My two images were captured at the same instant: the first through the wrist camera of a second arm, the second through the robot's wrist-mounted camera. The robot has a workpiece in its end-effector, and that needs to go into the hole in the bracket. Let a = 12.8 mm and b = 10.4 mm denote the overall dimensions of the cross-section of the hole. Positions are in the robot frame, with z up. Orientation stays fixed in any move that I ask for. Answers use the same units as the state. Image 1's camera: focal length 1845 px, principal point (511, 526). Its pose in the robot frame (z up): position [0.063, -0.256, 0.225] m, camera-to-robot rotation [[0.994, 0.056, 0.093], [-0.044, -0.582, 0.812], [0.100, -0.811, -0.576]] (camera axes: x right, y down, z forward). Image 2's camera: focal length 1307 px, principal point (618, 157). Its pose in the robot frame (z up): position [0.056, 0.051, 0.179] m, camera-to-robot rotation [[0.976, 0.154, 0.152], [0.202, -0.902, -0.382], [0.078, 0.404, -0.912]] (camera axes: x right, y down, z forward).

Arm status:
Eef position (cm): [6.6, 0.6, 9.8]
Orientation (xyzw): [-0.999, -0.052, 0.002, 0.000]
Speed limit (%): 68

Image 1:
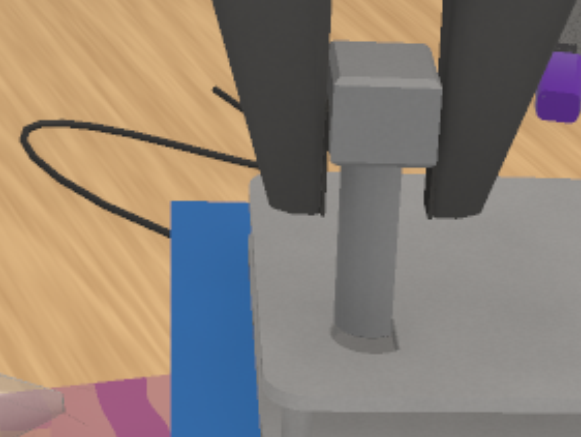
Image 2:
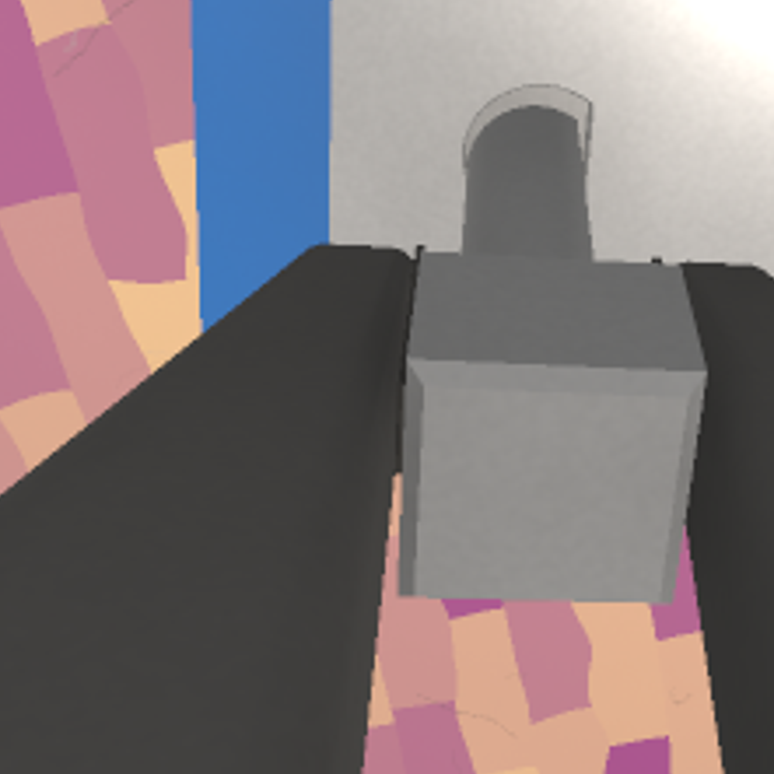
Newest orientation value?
[-0.999, -0.052, 0.002, 0.000]
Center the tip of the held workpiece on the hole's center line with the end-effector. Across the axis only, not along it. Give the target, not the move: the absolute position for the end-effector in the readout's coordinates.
[6.6, 0.6, 9.8]
